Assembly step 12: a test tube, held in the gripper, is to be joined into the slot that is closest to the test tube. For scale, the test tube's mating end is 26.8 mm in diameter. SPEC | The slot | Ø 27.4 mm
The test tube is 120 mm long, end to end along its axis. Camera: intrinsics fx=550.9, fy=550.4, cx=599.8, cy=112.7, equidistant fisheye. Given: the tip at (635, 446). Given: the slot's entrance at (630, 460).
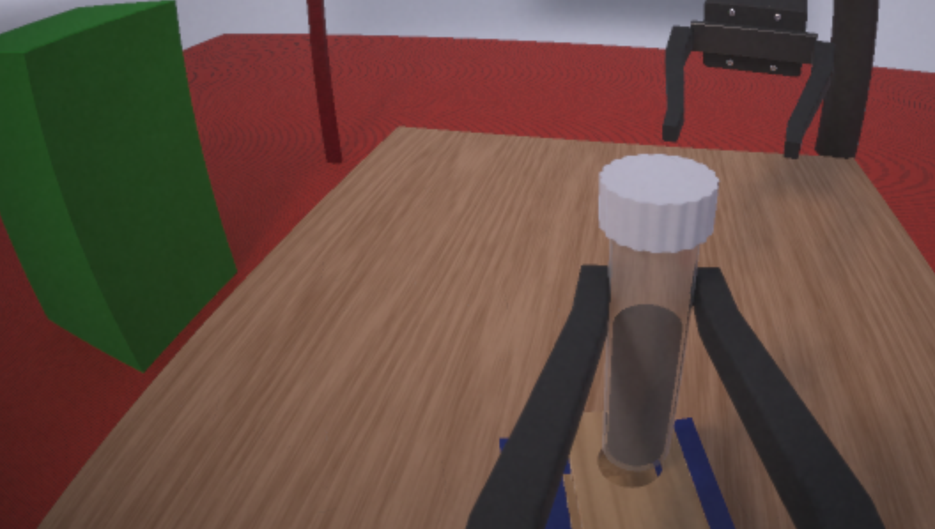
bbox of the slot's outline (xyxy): [597, 435, 663, 487]
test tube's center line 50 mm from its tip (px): (644, 360)
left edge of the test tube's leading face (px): (605, 442)
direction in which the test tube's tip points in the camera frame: [-0.02, 0.95, 0.32]
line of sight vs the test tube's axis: 37°
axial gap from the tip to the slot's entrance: 12.1 mm
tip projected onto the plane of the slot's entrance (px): (633, 461)
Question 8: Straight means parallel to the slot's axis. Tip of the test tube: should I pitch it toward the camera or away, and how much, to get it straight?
Away, 2°
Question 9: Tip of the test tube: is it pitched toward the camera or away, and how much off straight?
Toward, 2°
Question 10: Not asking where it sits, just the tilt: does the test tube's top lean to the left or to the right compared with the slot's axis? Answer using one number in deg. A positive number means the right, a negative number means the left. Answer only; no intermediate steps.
-1
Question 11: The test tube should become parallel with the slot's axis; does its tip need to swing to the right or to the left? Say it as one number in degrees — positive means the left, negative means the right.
1
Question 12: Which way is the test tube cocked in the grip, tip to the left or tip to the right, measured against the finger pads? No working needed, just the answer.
right
